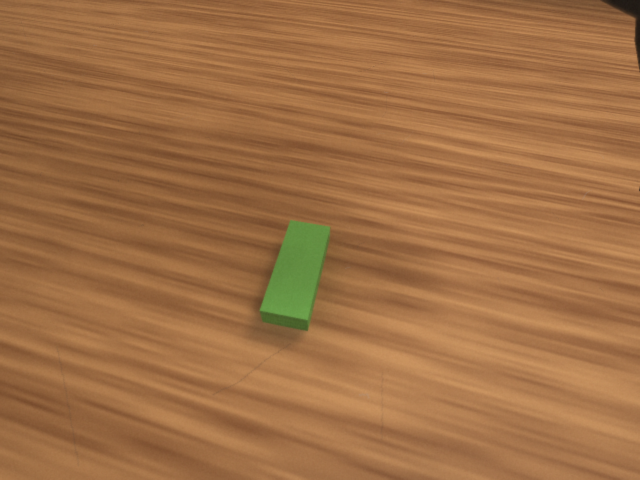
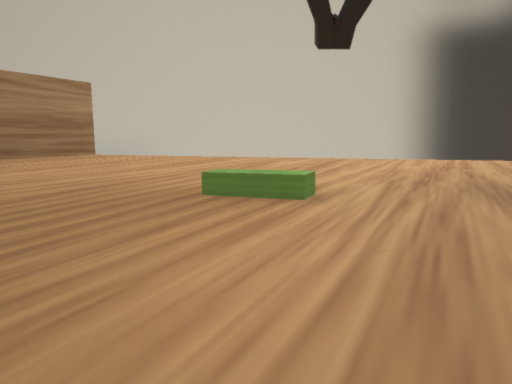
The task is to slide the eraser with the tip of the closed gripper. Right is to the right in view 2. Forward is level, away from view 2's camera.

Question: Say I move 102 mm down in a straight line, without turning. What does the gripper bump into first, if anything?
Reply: The table
